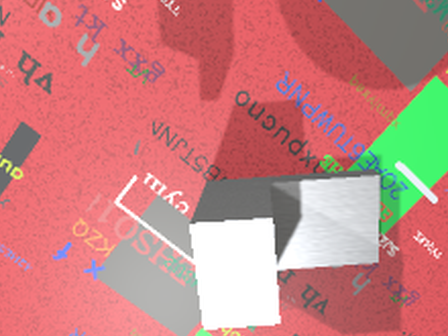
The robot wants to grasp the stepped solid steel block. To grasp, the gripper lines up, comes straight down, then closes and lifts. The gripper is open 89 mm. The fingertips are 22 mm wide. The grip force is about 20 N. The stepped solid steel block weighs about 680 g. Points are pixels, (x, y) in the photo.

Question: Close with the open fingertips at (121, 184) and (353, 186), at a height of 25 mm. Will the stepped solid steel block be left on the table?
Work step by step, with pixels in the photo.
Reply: Way in: clear.
The fingers overlap it by 39 mm from their tips.
Width at the pads: 27 mm
Once gripped, the pads press on it head-on.
Weight: about 680 g
Center of mass: (262, 238), 19 mm horizontally from the middle of where it's gripped
The pads can hold that.
Answer: No
